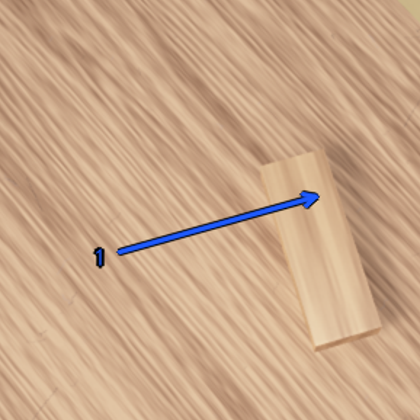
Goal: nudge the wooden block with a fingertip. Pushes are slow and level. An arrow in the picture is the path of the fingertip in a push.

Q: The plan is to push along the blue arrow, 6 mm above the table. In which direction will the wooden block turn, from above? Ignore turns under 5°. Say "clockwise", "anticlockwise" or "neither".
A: clockwise
